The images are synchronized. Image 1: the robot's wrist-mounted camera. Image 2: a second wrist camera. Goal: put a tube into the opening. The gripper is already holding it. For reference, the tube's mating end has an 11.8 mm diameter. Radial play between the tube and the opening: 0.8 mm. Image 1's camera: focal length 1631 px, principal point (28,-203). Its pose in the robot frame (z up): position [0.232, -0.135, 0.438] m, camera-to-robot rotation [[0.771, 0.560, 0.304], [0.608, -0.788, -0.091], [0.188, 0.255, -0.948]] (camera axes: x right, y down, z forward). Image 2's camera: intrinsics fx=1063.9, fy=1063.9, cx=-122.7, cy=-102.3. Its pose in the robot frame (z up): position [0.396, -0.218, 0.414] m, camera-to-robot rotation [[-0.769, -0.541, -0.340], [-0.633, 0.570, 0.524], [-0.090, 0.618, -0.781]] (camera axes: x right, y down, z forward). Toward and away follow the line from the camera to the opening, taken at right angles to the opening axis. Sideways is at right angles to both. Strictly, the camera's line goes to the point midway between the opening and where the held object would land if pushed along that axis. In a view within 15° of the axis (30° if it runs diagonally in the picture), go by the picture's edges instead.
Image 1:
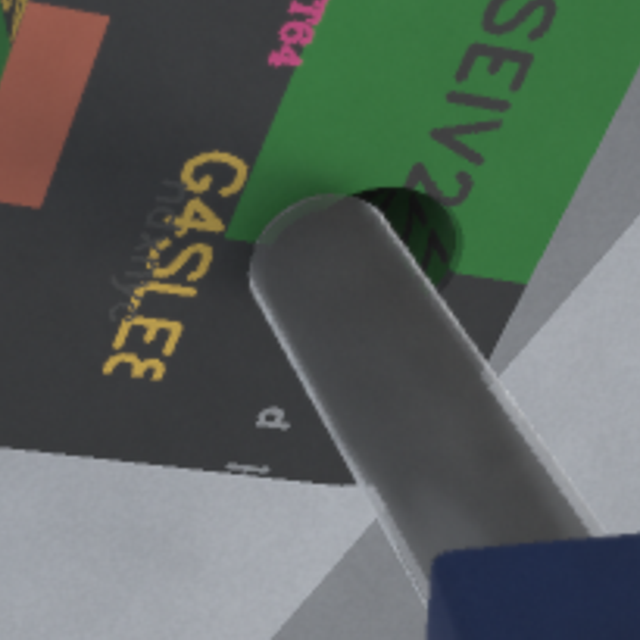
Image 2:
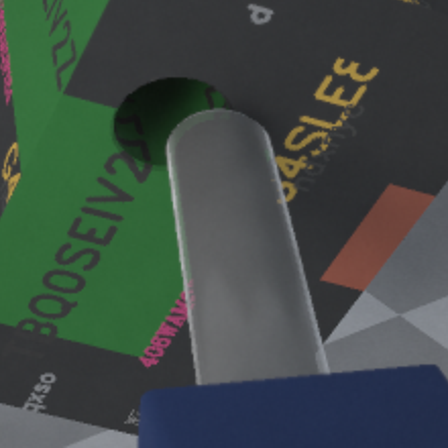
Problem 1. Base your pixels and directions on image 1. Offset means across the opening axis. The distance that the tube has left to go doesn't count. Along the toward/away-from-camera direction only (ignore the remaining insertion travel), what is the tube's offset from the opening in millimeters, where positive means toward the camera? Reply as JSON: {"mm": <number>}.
{"mm": 4.0}
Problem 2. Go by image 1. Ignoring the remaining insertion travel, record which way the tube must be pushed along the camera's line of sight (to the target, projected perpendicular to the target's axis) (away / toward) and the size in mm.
Away, 4.0 mm
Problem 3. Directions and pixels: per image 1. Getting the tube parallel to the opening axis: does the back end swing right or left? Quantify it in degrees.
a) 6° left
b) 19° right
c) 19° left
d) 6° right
a
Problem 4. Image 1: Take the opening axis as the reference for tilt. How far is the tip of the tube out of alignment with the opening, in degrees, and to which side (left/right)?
6 degrees, left
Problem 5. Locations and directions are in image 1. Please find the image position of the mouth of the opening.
(376,258)
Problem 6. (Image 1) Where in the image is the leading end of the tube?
(315,251)
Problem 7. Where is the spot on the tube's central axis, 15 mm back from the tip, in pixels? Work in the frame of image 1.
(400,386)
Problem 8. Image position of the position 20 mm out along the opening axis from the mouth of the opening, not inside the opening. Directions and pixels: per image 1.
(473,456)
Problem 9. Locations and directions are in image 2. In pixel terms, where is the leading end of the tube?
(217,143)
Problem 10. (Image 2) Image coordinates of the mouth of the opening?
(172,125)
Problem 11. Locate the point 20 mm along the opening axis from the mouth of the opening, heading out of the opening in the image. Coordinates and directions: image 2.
(212,257)
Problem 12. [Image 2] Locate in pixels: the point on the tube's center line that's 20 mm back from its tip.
(243,282)
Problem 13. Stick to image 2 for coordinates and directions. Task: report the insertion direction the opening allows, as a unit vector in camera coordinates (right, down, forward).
[0.04, -0.48, 0.88]
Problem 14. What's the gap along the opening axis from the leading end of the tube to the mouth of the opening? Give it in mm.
0.7 mm
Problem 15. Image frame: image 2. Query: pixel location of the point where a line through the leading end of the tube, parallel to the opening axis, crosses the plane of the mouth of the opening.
(215,139)
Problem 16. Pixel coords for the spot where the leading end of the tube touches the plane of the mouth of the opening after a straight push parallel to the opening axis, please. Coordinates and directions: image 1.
(312,245)
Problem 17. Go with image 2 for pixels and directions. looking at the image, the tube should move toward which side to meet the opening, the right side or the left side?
the left side
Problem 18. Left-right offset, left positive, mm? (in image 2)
-4.2 mm
